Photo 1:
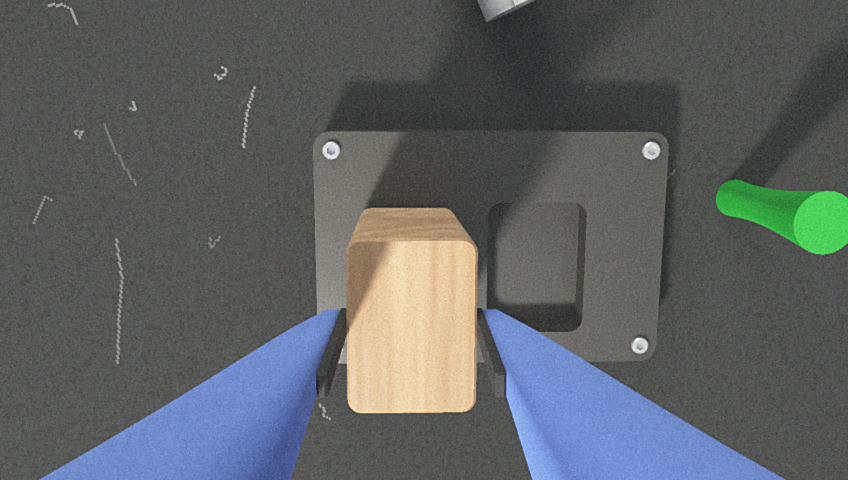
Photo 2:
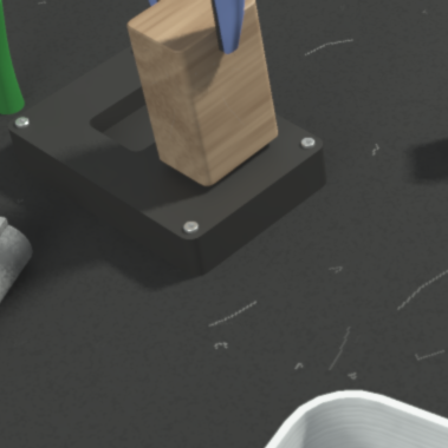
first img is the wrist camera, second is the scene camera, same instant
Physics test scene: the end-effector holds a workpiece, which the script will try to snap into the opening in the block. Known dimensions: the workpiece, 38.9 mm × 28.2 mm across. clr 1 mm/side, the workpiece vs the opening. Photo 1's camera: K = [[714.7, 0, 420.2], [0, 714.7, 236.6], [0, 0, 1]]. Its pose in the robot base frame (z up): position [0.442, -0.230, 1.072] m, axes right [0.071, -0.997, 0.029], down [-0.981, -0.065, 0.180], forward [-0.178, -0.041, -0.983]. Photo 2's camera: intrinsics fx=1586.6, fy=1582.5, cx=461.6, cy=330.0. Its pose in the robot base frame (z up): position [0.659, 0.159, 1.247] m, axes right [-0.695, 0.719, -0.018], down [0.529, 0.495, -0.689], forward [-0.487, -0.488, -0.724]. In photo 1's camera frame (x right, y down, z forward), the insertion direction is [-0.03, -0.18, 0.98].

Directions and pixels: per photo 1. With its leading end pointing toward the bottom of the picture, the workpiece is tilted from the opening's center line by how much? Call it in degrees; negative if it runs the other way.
+2

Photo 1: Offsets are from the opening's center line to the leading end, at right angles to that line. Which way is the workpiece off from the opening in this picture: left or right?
left

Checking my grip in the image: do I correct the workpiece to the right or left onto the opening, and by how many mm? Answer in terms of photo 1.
Right, 40 mm

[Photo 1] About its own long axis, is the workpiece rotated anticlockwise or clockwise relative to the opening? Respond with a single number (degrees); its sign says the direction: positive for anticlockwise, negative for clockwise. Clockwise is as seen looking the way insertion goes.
0

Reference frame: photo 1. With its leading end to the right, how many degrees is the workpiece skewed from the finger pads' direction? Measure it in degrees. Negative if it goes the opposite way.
-1

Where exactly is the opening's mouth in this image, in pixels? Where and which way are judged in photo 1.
(535, 268)

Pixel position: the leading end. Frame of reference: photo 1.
(407, 271)

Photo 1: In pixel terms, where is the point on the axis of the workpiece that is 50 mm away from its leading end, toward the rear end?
(410, 313)

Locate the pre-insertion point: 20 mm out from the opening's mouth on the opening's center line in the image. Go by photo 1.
(549, 284)

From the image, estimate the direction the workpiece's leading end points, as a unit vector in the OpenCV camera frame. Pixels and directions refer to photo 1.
[-0.03, -0.14, 0.99]

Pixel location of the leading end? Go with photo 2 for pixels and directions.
(219, 146)

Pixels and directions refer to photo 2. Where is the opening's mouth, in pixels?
(149, 112)

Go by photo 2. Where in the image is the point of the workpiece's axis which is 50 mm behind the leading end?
(197, 40)

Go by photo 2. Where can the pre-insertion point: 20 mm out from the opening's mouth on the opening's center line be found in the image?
(141, 71)

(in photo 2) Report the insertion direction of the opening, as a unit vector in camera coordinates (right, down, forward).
[0.02, 0.69, 0.72]

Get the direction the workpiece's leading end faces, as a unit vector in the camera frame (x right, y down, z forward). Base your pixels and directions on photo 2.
[0.05, 0.67, 0.74]

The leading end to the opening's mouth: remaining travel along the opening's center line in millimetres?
3 mm

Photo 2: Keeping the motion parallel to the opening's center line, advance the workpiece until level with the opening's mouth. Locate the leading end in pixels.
(220, 153)

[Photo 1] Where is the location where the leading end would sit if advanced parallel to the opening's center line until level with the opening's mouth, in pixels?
(407, 269)

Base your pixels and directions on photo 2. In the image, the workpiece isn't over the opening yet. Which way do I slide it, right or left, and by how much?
Left, 24 mm

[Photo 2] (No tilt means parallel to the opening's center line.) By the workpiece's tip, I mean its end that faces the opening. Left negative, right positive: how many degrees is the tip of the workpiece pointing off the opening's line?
2°

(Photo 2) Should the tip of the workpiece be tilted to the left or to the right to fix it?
The tip should be tilted to the left.
